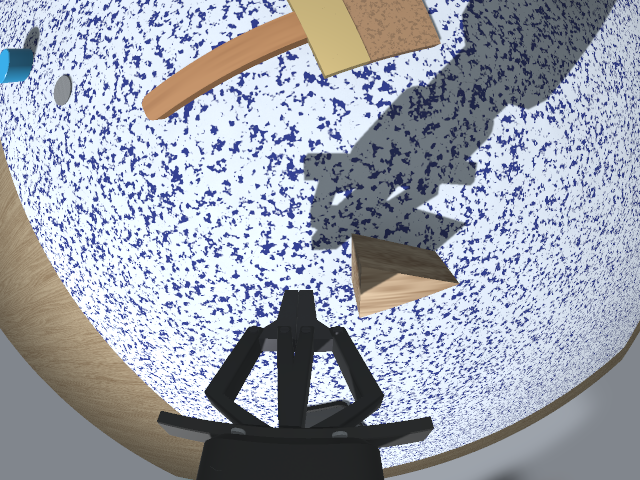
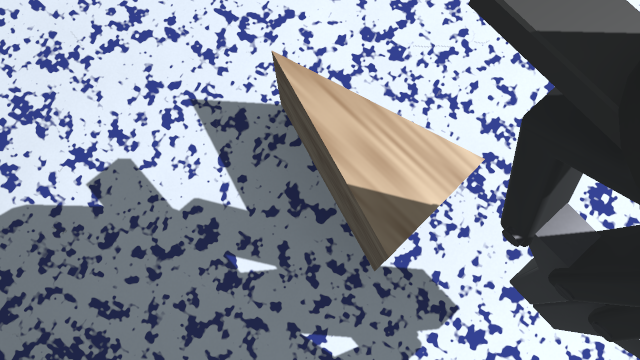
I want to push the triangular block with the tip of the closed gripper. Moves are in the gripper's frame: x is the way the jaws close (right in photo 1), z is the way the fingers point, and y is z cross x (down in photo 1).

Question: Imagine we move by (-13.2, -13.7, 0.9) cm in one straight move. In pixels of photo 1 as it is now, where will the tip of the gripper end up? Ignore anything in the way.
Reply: (85, 92)

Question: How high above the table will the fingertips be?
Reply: 2.5 cm

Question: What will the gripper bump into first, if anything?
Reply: Nothing
